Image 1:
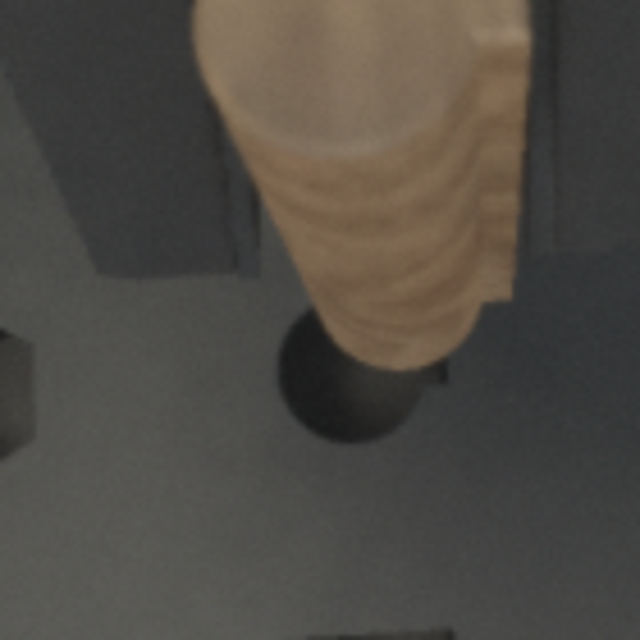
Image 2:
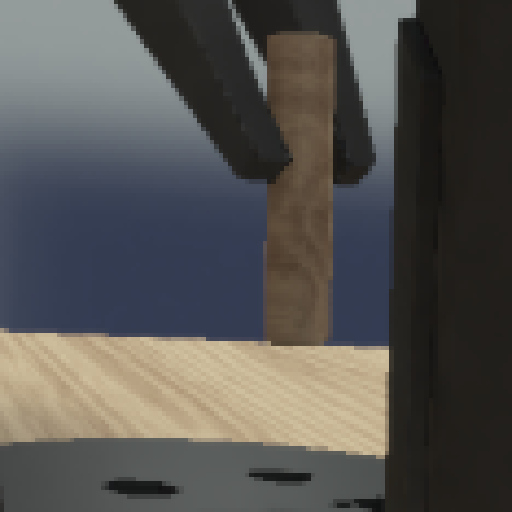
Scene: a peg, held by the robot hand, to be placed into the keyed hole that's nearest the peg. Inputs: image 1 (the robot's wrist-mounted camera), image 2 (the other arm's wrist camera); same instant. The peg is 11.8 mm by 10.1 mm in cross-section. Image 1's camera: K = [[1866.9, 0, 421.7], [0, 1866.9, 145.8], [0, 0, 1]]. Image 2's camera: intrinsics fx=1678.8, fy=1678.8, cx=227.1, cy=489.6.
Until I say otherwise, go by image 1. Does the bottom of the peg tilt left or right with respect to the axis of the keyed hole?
Right
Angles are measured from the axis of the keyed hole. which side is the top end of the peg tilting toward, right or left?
left
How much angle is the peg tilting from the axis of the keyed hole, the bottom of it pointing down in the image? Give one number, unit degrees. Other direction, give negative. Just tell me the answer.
3.7
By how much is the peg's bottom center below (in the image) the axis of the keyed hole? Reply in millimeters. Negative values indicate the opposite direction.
-3.1
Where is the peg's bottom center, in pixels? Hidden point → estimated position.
(399, 287)
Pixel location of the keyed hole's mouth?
(350, 369)
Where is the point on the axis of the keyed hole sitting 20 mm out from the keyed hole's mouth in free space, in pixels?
(343, 341)
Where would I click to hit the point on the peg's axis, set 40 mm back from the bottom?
(355, 96)
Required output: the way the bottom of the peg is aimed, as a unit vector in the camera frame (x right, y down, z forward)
[0.03, 0.26, 0.96]
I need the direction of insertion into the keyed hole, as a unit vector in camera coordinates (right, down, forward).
[-0.01, 0.20, 0.98]
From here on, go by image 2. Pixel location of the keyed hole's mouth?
(279, 476)
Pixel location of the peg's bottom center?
(295, 343)
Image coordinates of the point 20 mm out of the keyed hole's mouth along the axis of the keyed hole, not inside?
(289, 357)
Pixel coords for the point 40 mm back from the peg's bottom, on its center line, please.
(297, 97)
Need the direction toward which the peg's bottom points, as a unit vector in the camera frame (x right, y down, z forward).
[0.00, 0.98, 0.18]
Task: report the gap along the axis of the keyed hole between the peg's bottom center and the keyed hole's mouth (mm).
21.8 mm
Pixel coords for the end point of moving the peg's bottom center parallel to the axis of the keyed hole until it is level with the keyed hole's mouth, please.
(284, 471)
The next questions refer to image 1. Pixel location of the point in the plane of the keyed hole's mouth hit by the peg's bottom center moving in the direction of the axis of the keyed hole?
(398, 325)
